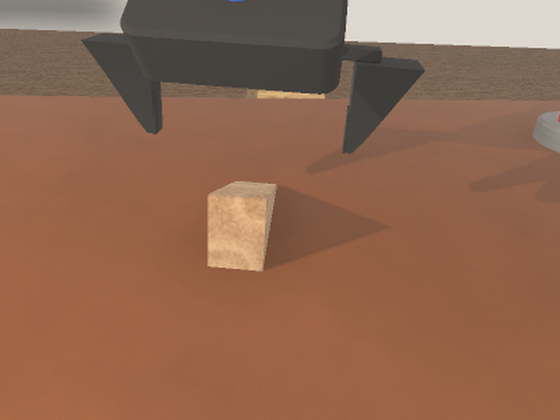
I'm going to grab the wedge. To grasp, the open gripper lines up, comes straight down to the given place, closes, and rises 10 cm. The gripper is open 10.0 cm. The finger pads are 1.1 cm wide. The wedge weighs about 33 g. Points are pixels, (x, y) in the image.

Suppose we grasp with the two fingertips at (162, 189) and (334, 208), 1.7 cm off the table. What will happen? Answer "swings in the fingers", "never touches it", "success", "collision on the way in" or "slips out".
success
